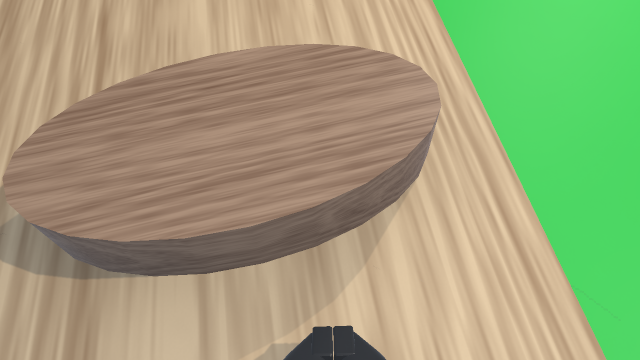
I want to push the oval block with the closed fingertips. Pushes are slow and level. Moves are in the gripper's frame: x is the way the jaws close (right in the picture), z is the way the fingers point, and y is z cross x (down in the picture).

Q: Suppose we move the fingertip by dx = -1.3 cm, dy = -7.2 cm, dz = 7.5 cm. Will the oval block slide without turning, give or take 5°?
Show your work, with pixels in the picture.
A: The push goes from (333, 343) to (295, 97).
In the picture, it goes mostly up.
The center of mass is at (238, 153).
The push's line passes right of the center of mass.
Pushing up, right of the center of mass, turns it counterclockwise.
Answer: No.

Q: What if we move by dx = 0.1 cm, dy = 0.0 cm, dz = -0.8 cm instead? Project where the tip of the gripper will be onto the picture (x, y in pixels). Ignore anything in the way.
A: (335, 359)

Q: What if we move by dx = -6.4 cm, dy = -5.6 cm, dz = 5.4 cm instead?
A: (166, 145)

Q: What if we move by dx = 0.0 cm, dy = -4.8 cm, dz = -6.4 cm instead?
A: (332, 307)

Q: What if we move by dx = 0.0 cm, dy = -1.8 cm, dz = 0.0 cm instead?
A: (331, 290)

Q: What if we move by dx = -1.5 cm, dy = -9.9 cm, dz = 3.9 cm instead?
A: (279, 23)
